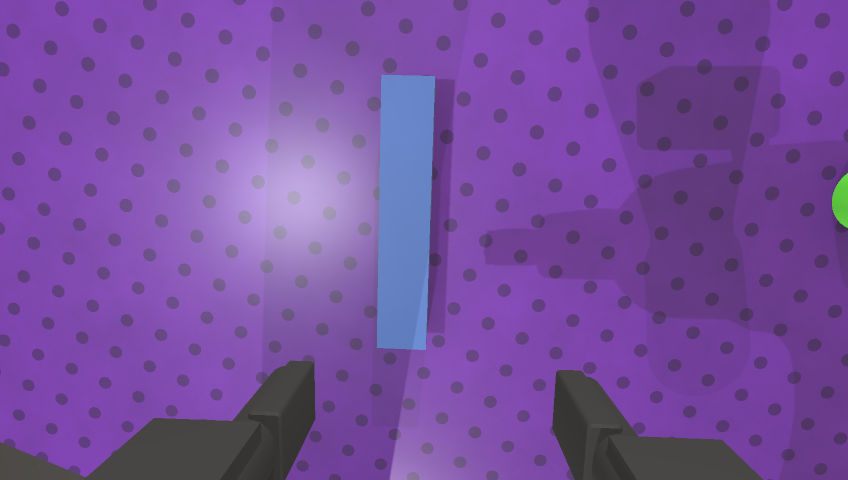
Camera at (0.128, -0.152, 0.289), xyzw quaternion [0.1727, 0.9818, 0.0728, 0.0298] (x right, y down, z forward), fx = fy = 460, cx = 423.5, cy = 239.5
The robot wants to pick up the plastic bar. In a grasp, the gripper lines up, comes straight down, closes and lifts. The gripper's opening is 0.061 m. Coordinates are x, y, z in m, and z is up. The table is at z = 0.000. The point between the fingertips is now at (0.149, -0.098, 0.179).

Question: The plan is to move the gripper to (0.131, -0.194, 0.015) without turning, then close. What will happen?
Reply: It's held firmly, and lifts cleanly.

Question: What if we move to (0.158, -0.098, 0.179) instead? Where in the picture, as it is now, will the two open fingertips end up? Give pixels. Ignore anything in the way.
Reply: (280, 402) and (516, 411)

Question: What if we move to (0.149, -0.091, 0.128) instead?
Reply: (358, 341) and (525, 346)
